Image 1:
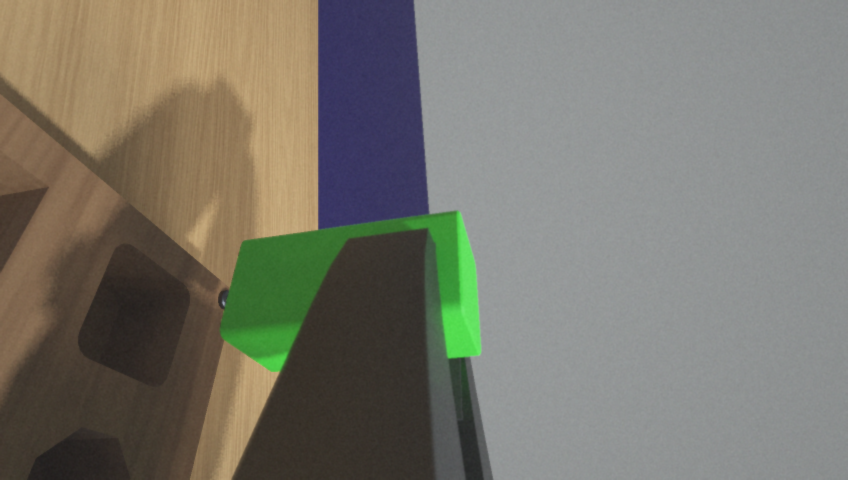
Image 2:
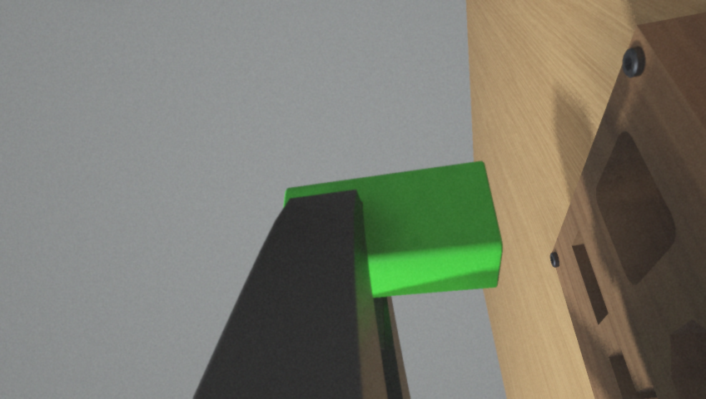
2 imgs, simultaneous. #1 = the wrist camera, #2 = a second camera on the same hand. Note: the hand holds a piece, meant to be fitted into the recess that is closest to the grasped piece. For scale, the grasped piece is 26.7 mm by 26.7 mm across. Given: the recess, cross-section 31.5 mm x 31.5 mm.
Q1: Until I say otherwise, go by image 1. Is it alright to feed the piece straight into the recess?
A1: Yes. It's lined up and straight, so guide it straight in.

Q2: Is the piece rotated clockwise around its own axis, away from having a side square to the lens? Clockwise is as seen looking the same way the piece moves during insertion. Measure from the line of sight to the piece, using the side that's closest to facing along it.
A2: yes

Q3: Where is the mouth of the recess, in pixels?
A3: (142, 316)

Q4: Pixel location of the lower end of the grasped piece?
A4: (258, 307)

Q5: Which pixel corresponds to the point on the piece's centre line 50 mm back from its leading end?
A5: (449, 286)

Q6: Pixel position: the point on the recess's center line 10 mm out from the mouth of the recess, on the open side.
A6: (174, 312)

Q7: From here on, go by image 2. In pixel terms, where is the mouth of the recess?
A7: (628, 209)

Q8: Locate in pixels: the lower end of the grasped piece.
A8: (490, 225)

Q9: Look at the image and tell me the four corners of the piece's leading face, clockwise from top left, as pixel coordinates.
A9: (483, 158), (503, 246), (497, 288), (481, 210)

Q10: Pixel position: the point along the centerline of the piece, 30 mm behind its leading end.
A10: (381, 237)

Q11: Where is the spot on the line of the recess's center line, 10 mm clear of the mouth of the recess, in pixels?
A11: (586, 214)

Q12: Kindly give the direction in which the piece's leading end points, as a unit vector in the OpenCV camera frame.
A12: [0.97, -0.13, -0.19]

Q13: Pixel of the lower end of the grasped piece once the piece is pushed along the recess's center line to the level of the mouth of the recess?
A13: (630, 210)

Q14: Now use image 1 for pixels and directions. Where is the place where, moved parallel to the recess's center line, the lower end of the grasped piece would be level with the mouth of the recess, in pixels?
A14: (144, 319)
